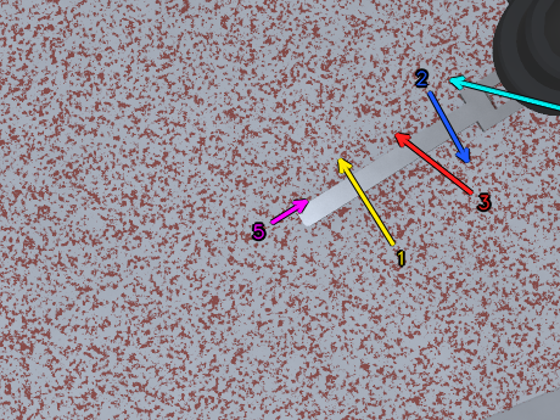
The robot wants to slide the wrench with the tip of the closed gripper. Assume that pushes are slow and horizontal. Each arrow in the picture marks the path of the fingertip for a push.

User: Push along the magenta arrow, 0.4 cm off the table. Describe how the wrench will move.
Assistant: It slides along with almost no turn.
